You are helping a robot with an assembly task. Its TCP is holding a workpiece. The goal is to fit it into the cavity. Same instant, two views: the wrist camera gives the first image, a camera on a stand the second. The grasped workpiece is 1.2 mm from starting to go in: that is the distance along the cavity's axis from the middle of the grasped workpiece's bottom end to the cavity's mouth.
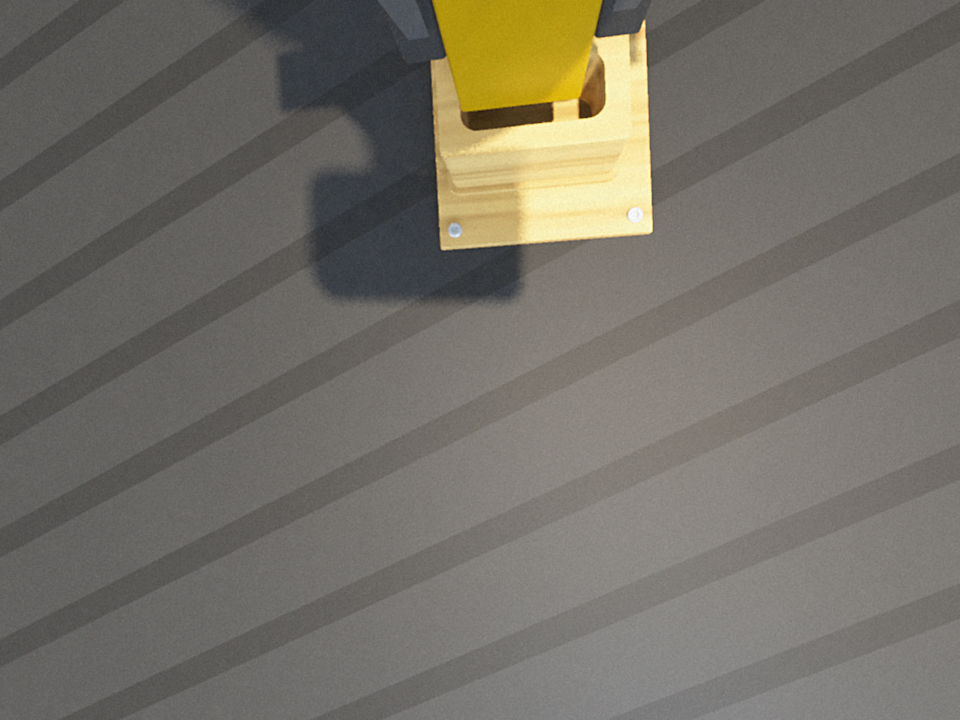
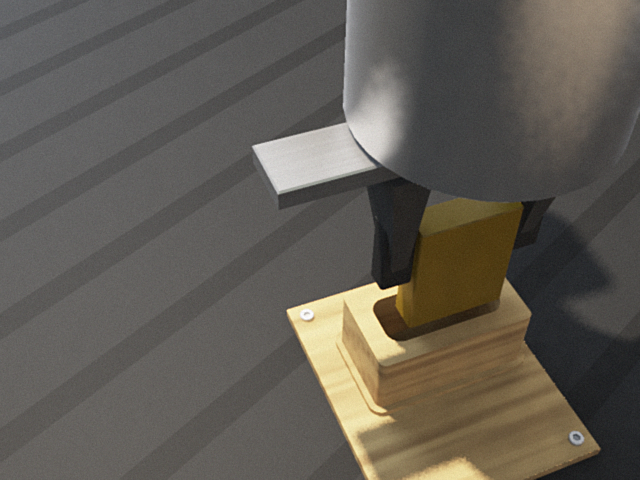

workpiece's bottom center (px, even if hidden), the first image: [518, 86]
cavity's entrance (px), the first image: [531, 91]
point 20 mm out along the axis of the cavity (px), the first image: [532, 36]
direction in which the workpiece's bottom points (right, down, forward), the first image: [0.11, -0.04, 0.99]
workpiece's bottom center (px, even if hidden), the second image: [447, 302]
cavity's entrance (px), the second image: [436, 305]
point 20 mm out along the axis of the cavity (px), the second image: [444, 263]
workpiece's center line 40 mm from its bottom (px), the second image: [465, 212]
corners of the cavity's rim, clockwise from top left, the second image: [367, 302], [477, 268], [506, 307], [392, 345]
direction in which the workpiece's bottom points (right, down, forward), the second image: [-0.01, 0.69, 0.72]
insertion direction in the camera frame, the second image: [-0.01, 0.69, 0.72]
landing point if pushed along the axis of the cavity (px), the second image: [447, 304]
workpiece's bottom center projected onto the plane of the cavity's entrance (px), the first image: [518, 89]
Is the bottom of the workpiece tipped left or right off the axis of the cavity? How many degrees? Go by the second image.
0°
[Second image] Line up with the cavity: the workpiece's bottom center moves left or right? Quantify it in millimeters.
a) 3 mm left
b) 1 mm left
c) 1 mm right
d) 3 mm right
a
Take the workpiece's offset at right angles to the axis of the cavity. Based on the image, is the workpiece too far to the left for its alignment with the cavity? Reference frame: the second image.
No
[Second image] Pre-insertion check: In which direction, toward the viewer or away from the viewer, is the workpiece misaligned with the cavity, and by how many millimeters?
Away from the viewer, 1 mm
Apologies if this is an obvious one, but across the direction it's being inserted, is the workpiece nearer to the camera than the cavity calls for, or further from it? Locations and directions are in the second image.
further
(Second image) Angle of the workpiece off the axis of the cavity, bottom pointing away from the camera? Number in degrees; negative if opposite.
0
